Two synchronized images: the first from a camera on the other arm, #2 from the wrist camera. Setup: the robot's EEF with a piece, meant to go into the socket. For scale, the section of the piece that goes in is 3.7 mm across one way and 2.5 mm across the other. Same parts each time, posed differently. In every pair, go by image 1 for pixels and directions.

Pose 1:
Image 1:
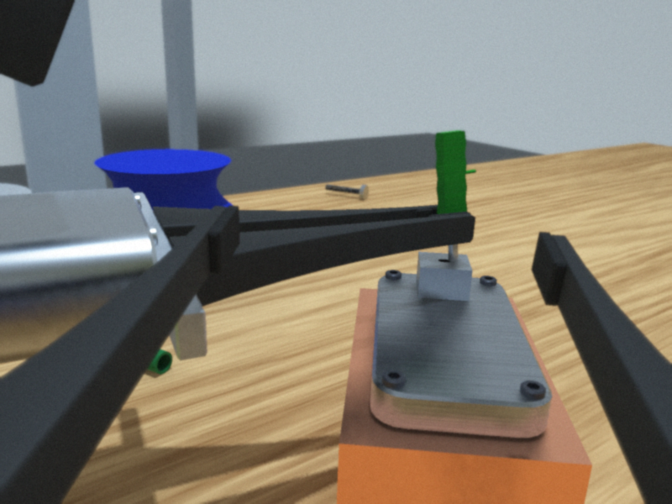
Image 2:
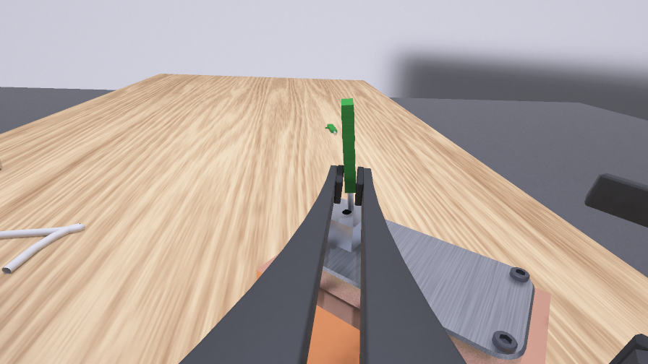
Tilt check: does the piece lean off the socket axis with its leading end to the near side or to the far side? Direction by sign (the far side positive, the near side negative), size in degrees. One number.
-3
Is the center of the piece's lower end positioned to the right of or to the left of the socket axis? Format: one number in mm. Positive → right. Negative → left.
3.0
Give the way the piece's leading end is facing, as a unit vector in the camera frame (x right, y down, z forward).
[0.07, 0.96, 0.25]

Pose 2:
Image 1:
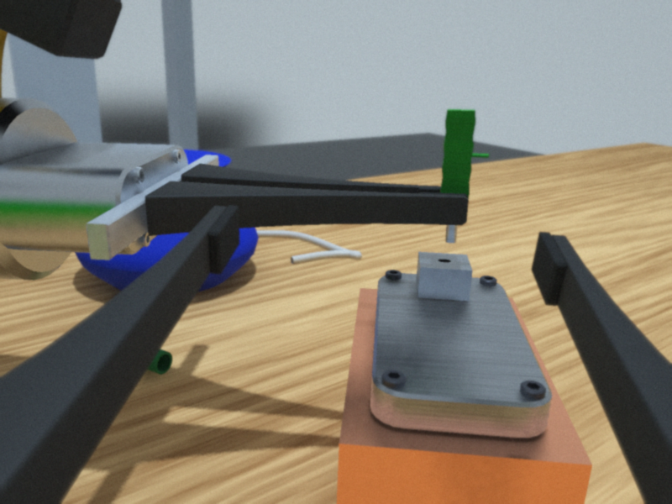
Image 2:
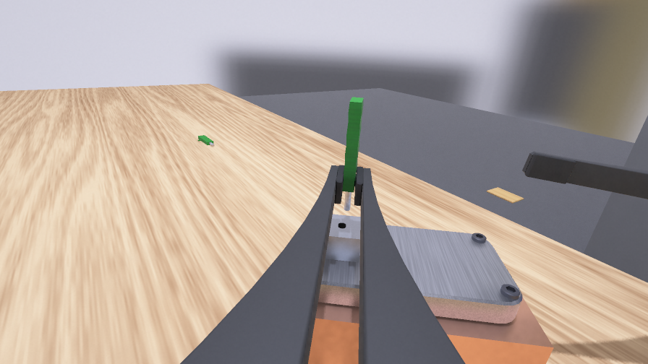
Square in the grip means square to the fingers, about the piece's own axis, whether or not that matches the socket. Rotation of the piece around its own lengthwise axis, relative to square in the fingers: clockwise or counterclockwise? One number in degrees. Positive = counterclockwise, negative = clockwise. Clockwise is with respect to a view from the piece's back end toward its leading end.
-4
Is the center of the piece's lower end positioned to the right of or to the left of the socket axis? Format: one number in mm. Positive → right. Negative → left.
1.5
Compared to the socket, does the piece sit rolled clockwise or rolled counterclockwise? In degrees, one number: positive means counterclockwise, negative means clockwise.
-4
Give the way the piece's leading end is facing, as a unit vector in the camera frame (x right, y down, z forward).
[-0.01, 0.95, 0.32]

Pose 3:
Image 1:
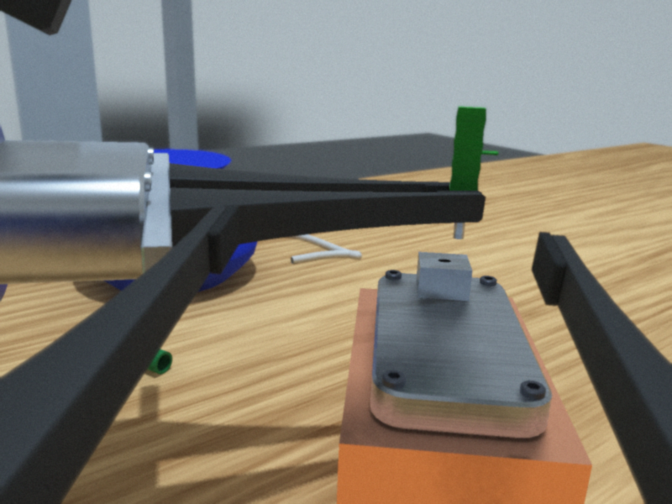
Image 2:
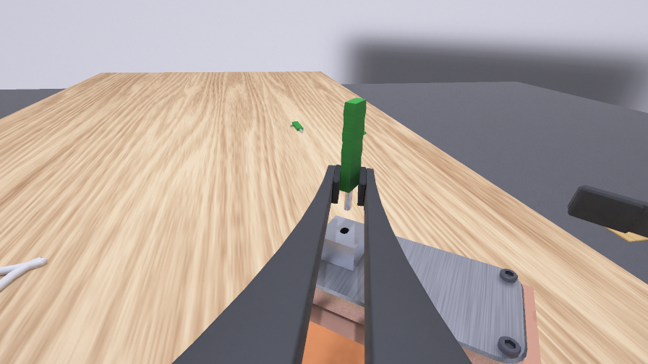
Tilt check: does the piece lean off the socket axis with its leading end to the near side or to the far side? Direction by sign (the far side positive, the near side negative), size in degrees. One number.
0
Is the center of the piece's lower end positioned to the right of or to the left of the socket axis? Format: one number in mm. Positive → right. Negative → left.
3.9
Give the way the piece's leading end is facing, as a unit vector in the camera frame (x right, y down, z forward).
[-0.03, 0.95, 0.32]

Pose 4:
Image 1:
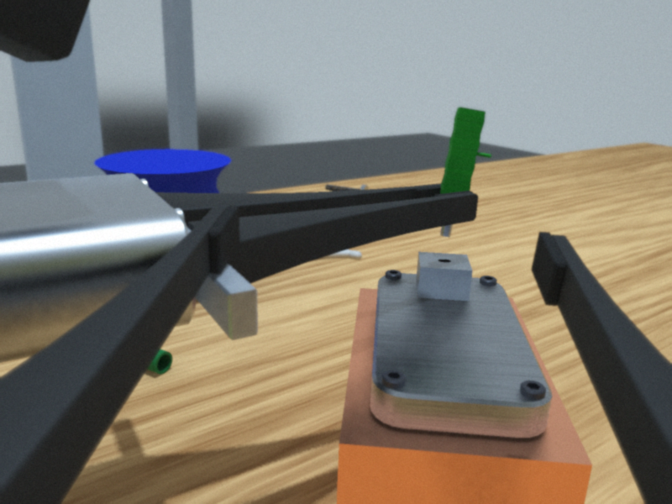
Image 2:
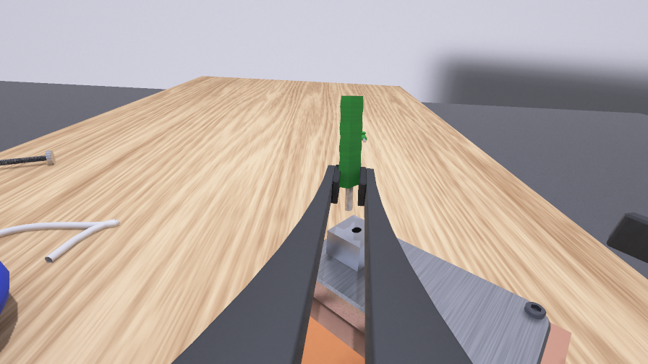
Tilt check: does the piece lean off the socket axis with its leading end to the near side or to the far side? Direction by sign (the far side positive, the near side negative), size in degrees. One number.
-10
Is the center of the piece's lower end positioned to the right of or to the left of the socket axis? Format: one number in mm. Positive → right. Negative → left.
-0.6
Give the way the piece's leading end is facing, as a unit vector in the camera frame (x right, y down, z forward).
[-0.17, 0.97, 0.18]
